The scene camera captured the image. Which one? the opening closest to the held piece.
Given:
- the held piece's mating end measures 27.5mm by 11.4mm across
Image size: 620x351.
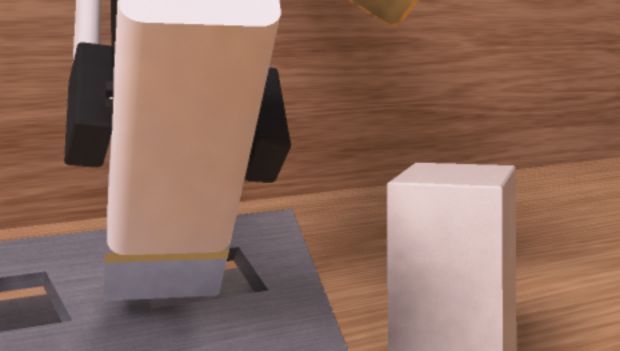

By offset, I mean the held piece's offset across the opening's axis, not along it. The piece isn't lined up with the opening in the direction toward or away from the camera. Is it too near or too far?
Too near
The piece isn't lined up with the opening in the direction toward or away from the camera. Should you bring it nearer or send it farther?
Farther
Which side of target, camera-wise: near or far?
Near.
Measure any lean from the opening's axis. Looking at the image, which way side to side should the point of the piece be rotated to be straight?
Left
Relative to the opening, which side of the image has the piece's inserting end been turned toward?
Right
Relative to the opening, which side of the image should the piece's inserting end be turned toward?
Left
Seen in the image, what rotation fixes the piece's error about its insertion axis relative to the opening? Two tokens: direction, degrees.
anticlockwise 11
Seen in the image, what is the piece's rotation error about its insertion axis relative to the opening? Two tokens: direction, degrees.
clockwise 11
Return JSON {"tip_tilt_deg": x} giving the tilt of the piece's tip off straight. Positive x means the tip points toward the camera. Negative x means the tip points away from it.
{"tip_tilt_deg": -7}
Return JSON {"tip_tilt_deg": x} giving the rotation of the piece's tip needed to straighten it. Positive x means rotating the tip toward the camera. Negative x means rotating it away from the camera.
{"tip_tilt_deg": 7}
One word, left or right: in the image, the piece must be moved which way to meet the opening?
right
